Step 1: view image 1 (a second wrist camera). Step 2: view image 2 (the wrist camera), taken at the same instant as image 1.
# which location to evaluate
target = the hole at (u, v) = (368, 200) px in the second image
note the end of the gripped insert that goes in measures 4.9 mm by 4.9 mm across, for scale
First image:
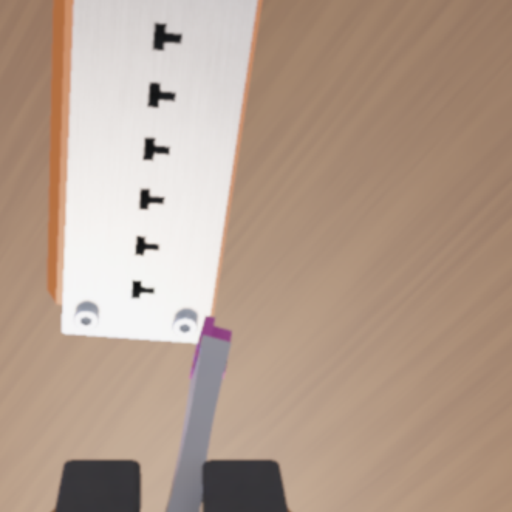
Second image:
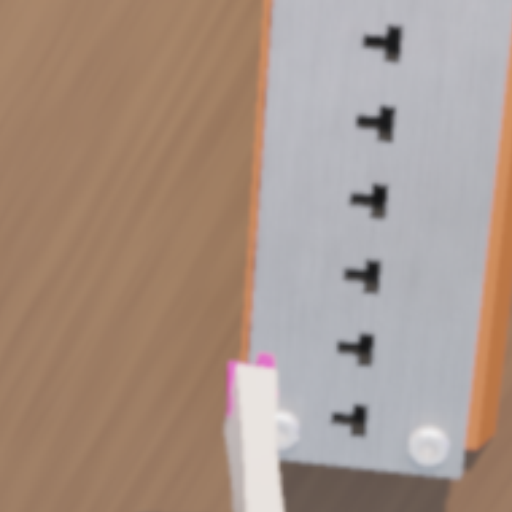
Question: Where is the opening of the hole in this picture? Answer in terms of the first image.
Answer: [156, 149]

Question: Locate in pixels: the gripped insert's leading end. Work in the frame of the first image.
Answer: [216, 329]

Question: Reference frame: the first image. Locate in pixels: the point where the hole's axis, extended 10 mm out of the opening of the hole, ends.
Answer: [156, 173]

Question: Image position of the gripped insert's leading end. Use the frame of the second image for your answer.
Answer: [248, 369]

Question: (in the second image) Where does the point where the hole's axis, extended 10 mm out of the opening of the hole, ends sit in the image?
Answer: [363, 226]

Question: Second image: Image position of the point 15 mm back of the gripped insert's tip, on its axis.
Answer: [252, 436]

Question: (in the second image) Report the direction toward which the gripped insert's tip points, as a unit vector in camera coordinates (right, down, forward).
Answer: [-0.08, -0.31, 0.95]

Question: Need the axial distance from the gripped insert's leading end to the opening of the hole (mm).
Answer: 57

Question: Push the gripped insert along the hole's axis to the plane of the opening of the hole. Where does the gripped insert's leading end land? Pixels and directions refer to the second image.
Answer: [299, 191]

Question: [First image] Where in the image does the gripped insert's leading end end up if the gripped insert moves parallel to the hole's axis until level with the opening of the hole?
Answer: [205, 155]

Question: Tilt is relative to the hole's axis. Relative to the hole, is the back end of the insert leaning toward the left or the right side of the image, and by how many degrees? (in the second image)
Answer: Toward the right side, 9 degrees

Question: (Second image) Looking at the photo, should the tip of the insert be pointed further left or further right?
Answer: It should be pointed further right.

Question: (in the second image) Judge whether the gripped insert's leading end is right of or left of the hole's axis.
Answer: Left

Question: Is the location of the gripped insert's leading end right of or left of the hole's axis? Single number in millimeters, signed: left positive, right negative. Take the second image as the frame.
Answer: 10

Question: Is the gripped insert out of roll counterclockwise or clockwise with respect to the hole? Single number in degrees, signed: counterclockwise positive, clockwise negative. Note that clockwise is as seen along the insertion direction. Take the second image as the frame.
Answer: -7

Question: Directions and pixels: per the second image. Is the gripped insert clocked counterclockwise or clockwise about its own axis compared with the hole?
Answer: Clockwise

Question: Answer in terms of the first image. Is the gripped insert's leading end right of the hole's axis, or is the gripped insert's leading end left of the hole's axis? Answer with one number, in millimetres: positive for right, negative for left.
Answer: 10

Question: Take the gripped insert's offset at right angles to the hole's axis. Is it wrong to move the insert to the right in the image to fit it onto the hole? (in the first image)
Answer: Yes
